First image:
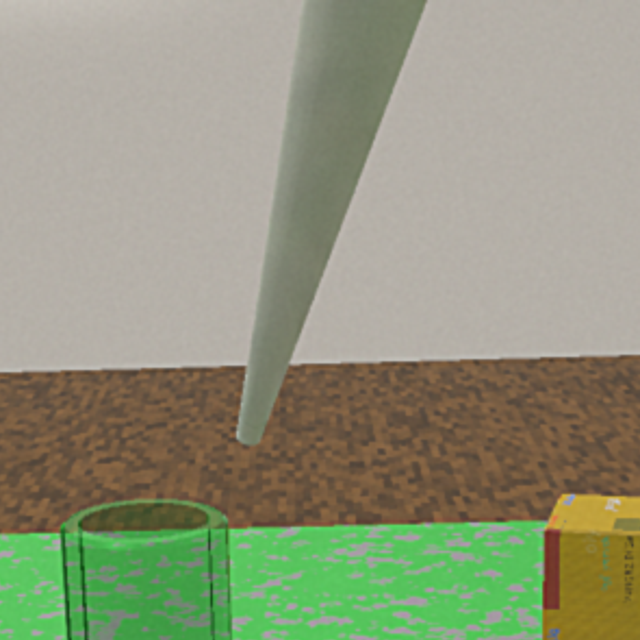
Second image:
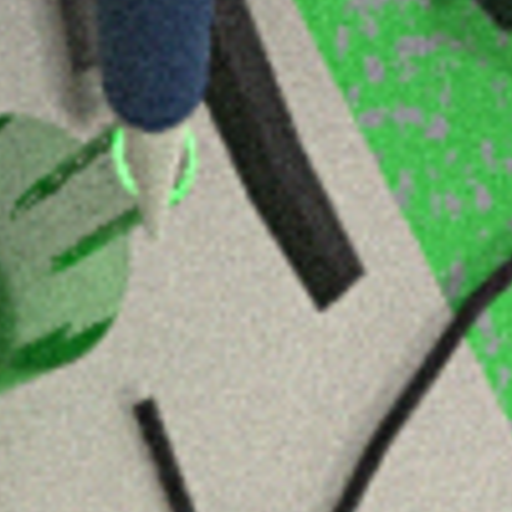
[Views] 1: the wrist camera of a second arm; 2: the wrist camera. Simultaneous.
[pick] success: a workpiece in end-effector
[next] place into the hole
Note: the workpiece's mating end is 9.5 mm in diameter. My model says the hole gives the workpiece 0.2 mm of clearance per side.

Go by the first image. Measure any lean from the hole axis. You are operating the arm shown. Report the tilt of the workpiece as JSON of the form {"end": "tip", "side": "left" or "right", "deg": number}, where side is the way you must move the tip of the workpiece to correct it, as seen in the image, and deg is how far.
{"end": "tip", "side": "right", "deg": 14}
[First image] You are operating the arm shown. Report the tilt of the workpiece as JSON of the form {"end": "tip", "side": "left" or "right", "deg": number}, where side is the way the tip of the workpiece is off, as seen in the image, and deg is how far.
{"end": "tip", "side": "left", "deg": 14}
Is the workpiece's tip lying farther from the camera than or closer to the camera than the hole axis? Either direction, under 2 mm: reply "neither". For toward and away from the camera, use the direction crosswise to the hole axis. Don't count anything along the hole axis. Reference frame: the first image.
Farther
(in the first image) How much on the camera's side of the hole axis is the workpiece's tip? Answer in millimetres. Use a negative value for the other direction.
-7
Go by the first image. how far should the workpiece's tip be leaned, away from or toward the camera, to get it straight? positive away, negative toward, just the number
-20°
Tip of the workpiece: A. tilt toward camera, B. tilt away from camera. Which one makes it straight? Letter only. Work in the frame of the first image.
A
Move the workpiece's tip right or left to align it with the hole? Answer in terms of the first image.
Left
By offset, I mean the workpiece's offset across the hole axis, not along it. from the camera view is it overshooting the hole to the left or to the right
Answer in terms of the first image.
to the right
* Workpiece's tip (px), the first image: (248, 438)
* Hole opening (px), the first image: (144, 520)
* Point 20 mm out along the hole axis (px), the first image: (131, 255)
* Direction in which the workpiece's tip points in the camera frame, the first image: [-0.22, 0.80, 0.57]
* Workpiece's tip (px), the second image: (153, 234)
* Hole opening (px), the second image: (156, 154)
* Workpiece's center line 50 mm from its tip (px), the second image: (153, 48)
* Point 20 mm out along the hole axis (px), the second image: (219, 110)
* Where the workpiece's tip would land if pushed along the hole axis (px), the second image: (141, 241)
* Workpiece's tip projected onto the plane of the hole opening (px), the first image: (249, 491)
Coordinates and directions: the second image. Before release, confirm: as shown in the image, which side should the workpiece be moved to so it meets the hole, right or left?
Right
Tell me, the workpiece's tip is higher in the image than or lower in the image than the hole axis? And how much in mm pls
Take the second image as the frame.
Lower, 11 mm
